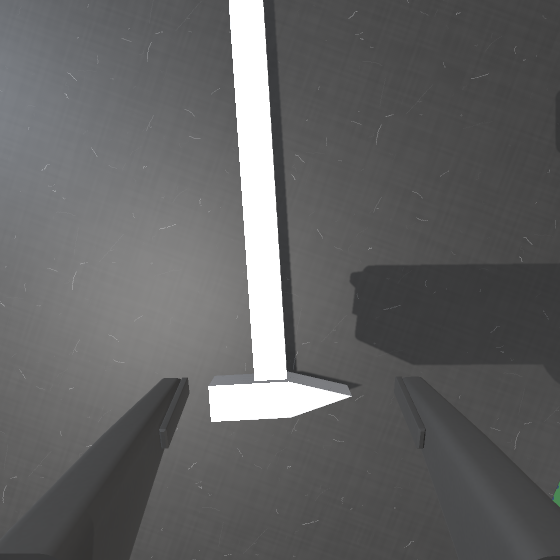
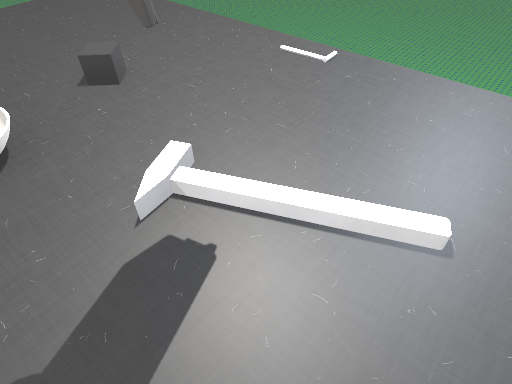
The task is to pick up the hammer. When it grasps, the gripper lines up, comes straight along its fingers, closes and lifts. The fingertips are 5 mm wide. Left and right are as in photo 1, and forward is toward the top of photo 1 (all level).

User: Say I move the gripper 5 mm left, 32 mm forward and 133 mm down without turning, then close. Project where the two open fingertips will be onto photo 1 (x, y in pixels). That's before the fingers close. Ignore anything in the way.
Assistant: (233, 261) and (331, 260)

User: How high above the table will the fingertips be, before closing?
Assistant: 32 mm

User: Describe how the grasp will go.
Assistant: The fingers miss it, and close on air.

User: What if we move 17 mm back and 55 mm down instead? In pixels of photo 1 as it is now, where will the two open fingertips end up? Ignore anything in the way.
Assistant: (220, 384) and (360, 383)

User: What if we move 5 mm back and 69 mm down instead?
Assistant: (225, 348) and (355, 347)

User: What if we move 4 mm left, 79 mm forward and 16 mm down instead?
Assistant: (186, 115) and (373, 111)

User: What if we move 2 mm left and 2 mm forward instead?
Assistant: (180, 379) and (385, 378)
